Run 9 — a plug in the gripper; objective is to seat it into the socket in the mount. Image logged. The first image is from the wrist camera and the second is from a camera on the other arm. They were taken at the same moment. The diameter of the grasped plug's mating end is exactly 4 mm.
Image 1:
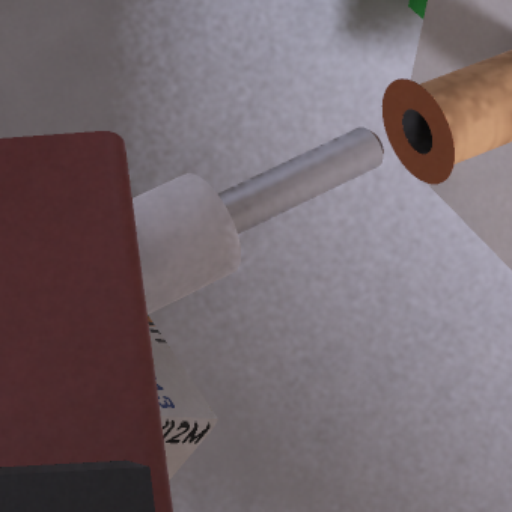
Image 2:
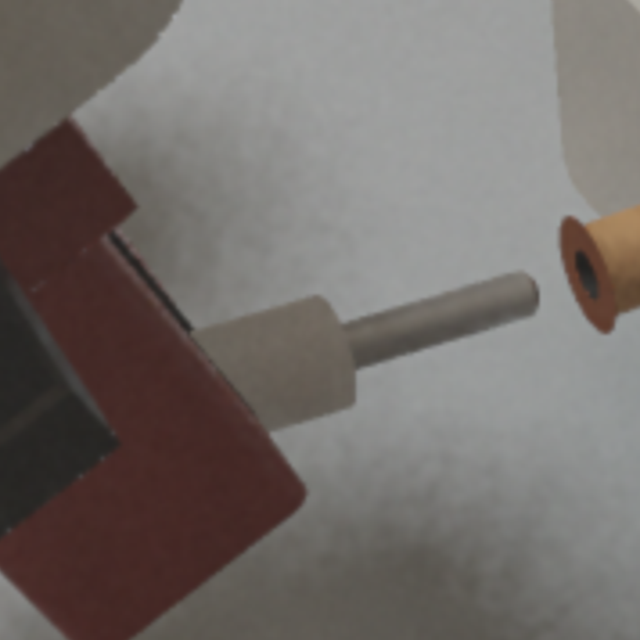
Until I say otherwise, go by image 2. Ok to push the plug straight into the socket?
Not yet. Tilt the plug's back end 3° toward the bottom of the picture and 3° further from the camera, pivoting on its leading end. Then push it straight in.
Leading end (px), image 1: (373, 144)
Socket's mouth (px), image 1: (417, 131)
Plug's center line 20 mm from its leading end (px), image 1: (189, 232)
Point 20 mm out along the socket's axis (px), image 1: (228, 204)
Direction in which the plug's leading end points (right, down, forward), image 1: [0.89, -0.38, 0.26]
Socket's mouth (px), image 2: (587, 275)
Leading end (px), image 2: (532, 291)
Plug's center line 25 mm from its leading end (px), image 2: (252, 375)
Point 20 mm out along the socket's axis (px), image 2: (366, 354)
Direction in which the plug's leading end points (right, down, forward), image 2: [0.90, -0.29, 0.32]
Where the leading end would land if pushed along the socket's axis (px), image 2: (584, 272)
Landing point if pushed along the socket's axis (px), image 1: (417, 127)

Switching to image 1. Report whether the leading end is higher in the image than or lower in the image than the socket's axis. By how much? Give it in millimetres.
Higher, 0.3 mm
